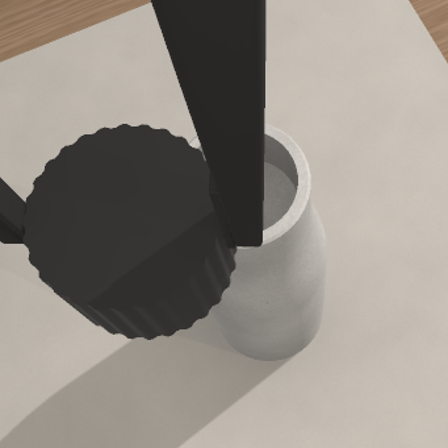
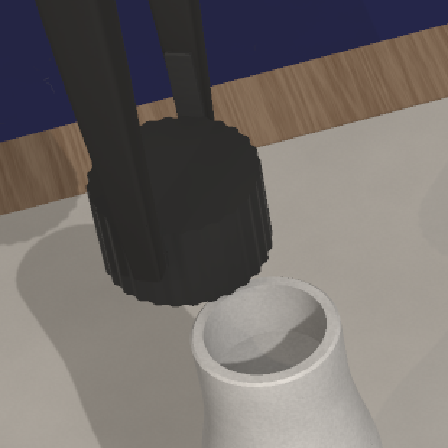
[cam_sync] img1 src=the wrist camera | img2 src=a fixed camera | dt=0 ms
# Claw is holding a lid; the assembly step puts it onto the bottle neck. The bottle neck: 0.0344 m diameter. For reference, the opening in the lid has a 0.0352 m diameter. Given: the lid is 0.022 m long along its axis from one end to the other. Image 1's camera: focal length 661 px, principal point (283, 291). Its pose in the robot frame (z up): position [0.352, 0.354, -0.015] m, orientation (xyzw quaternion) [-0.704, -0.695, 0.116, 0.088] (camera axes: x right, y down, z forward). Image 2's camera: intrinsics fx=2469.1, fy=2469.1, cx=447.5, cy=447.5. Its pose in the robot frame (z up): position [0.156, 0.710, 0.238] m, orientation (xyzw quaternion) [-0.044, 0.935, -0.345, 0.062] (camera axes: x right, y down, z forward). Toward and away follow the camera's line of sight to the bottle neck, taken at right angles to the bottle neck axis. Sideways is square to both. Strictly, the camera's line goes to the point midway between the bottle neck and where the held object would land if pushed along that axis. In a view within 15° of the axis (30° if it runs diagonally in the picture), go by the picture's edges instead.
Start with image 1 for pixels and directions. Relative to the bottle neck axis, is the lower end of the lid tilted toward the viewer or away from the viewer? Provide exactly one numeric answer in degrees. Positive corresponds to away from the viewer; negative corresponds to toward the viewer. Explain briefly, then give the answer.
Lower end at (150, 254)
20 mm back along its center line: (125, 218)
If it were straight, that would be at (126, 219)
The difference has a component of 2.0 px away from the viewer
At about 4.64 px/mm, that's 2.0 / 4.64 = 0.4 mm
Its rear end leans asin(0.4 / 20) = 1° that way, so its lower end points toward the viewer
Final answer: -1

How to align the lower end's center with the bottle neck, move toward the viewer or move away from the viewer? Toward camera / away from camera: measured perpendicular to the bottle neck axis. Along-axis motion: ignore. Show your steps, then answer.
Image 1: lower end at (150, 254), bottle neck at (240, 181)
Image 2: lower end at (187, 246), bottle neck at (264, 328)
Let g be the gap along the axis, d the offset away from image 1's camera, and s the offset to the right in image 1
s ≈ -25.9 mm
In image 1 it looks -11.3 mm out along the axis: 0.45 g + 0.88 d + 0.16 s = -11.3
In image 2 it looks 22.1 mm out along the axis: 0.7 g + 0.06 d - 0.71 s = 22.1
Solving: g = 6.3 mm, d = -11.3 mm
Final answer: away

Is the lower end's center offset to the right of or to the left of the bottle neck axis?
left

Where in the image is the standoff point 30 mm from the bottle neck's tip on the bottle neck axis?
(224, 114)

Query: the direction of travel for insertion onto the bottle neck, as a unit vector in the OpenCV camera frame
[0.04, 0.29, 0.96]

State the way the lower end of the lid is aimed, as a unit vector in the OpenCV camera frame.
[0.05, 0.30, 0.95]

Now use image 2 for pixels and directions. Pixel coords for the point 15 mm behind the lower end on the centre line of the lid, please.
(178, 198)

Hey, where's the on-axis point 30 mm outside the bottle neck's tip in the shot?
(245, 233)

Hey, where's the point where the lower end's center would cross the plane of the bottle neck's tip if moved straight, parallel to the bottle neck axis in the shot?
(192, 265)

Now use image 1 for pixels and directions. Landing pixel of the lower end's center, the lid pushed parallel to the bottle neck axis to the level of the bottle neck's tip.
(156, 263)

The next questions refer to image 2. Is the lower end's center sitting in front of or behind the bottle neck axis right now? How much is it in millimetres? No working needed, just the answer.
behind, 25.1 mm
